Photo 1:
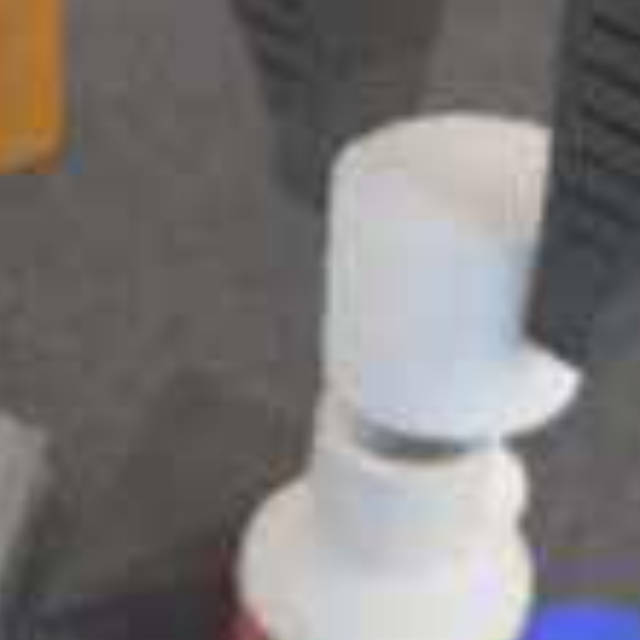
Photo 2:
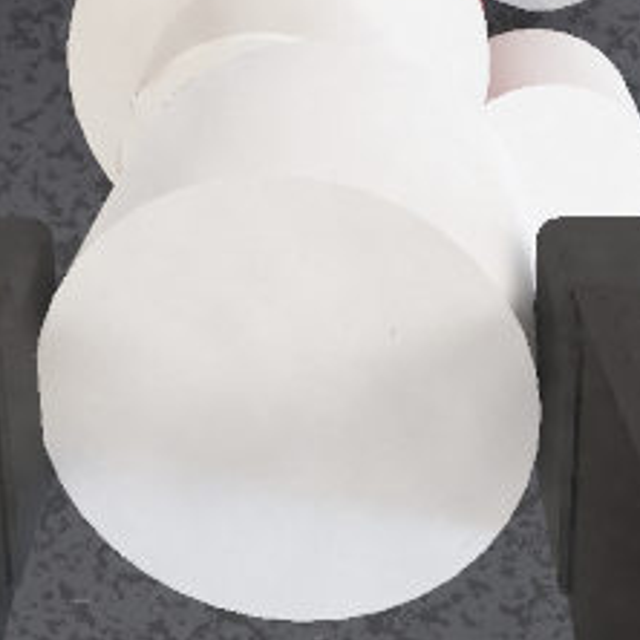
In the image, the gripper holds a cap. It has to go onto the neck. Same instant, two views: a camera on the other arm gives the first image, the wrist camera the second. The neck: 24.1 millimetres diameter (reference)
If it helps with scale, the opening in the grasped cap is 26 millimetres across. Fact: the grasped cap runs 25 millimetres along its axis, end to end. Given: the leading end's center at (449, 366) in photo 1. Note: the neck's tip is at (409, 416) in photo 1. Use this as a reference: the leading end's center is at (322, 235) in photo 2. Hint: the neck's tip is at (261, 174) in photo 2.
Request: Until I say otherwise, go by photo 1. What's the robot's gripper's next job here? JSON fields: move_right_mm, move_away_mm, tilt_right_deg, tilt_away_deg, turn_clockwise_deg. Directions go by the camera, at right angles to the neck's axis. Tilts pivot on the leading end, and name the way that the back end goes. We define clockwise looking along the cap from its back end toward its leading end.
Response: {"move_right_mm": -3.9, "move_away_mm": 3.4, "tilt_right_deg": 3, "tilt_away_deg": -3, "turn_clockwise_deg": 0}
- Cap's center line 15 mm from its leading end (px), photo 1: (461, 259)
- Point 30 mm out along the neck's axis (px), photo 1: (442, 216)
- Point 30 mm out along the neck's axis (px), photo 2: (236, 352)
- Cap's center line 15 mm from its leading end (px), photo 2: (300, 328)
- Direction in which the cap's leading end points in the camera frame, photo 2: [0.14, -0.34, 0.93]
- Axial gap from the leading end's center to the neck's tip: 11.3 mm
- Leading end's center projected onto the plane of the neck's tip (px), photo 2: (324, 177)
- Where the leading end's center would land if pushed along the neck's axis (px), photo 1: (437, 437)

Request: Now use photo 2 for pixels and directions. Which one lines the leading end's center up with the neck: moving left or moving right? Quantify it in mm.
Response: 5.2 mm left

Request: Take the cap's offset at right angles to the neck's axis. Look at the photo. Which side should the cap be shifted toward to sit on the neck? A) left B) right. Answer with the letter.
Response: A
